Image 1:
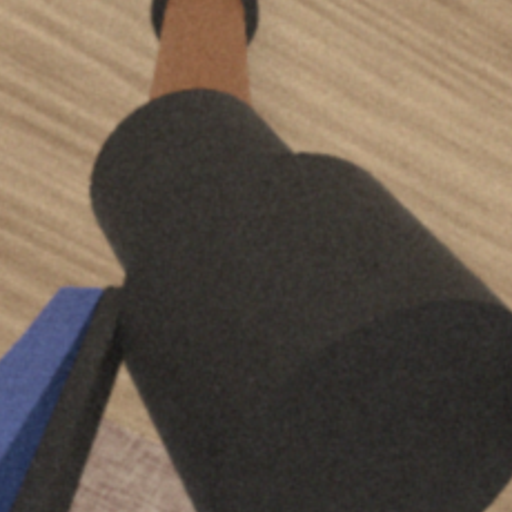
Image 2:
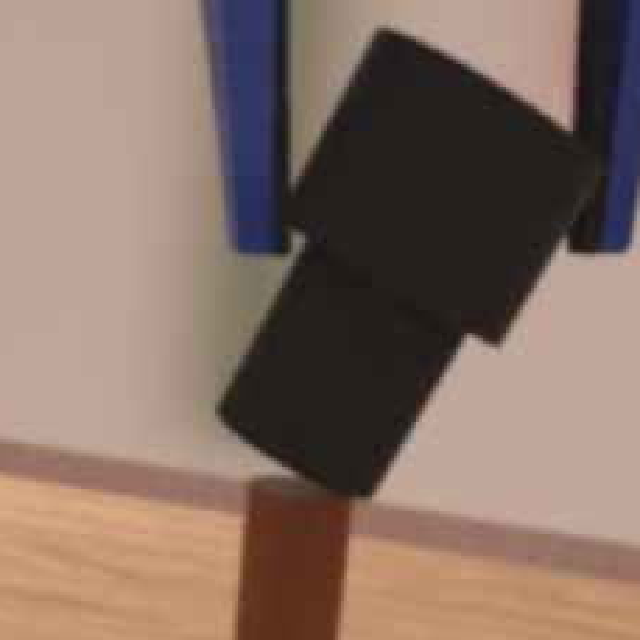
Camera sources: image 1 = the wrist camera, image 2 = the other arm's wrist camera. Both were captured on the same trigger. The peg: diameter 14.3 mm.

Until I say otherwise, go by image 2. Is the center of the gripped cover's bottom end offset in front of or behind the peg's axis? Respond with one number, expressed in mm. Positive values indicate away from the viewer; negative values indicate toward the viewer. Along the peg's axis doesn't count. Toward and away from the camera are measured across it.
-1.5
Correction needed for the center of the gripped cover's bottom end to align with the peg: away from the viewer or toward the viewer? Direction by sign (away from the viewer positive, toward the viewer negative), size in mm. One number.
1.5
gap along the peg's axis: 4.6 mm
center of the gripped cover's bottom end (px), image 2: x=294, y=453
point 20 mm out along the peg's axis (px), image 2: x=316, y=334
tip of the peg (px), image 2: x=301, y=487
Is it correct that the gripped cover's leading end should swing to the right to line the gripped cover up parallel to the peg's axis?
yes
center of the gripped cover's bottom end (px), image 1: x=183, y=175
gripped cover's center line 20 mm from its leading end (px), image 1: x=249, y=265
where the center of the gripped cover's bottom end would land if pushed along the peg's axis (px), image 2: x=291, y=488
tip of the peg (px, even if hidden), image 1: x=197, y=152
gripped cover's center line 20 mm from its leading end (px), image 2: x=370, y=317
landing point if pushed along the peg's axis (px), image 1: x=184, y=160
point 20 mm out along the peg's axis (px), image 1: x=193, y=223
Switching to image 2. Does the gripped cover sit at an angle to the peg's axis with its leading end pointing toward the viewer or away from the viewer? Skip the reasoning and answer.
away
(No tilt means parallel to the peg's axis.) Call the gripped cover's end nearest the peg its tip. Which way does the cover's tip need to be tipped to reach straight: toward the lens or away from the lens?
Toward the lens, by 2°.
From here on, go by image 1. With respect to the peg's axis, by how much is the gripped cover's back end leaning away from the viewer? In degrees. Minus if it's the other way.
6
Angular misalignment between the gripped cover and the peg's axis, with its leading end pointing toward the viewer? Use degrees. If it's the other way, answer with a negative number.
6
